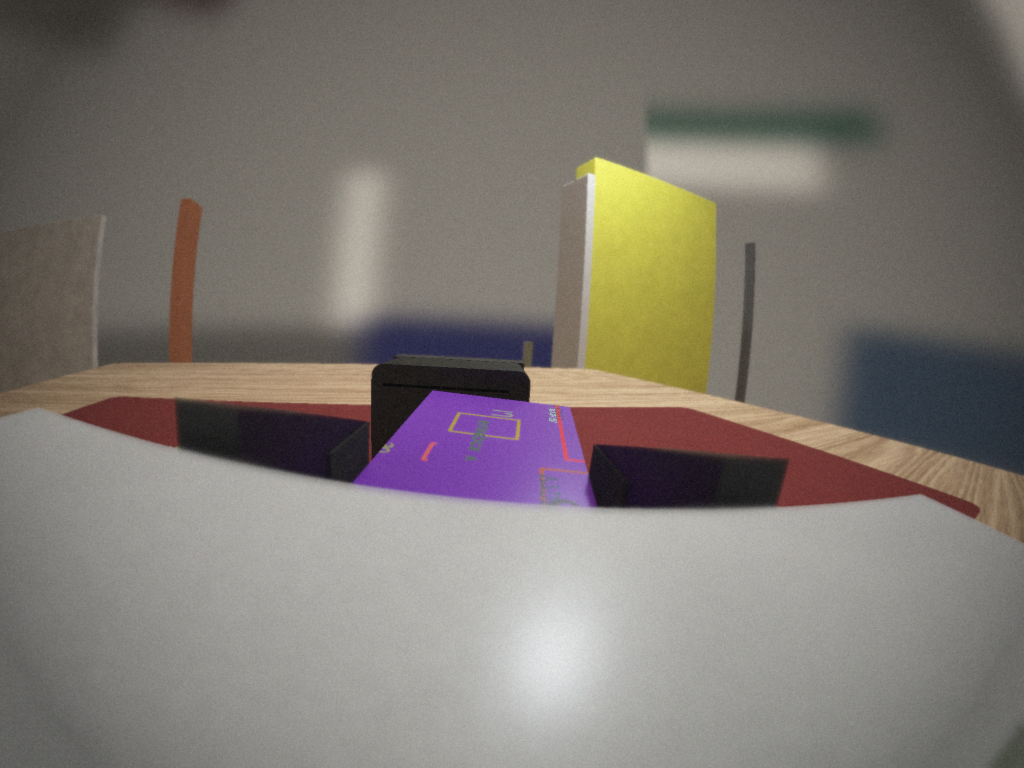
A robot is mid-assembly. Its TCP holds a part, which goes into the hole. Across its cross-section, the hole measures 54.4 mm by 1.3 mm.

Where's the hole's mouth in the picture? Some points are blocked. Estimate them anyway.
(445, 388)

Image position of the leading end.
(500, 399)

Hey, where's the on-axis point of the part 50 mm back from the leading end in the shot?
(486, 451)

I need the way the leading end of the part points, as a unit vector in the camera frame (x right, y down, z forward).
[0.05, -0.25, 0.97]

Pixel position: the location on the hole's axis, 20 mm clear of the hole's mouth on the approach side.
(439, 396)

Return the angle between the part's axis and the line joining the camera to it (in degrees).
17.1°

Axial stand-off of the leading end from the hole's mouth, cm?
Unclear when looking along the axis: roughly 0.90 to 2.70 cm. A look from the side would help.

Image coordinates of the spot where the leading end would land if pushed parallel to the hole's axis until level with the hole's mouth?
(499, 393)

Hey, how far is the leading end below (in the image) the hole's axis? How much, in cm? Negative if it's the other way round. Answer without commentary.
0.26

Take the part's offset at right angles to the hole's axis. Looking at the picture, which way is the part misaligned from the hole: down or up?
Down

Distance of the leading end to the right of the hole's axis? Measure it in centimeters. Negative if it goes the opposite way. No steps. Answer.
2.31

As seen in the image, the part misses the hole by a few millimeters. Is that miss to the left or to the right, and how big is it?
To the right, 23.1 mm

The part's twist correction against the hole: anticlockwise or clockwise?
The twist correction is anticlockwise.

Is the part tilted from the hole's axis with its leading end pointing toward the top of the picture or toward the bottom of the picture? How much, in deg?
up, 6.3°

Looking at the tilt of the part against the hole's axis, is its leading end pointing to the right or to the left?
right

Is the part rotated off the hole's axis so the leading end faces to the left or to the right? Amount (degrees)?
right, 5.5°
